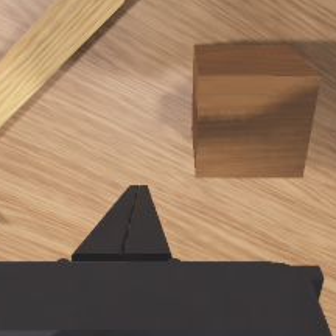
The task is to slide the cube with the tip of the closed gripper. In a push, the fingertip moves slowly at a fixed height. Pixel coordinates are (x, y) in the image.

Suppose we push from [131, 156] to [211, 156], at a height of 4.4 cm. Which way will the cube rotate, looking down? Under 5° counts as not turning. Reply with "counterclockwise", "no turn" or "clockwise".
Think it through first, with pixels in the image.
In the image, it goes mostly right.
The center of mass is at [244, 107]. Projected to the push's height, it's at [249, 117].
The push's line passes below the center of mass.
Pushing right, below the center of mass, turns it counterclockwise.
Answer: counterclockwise
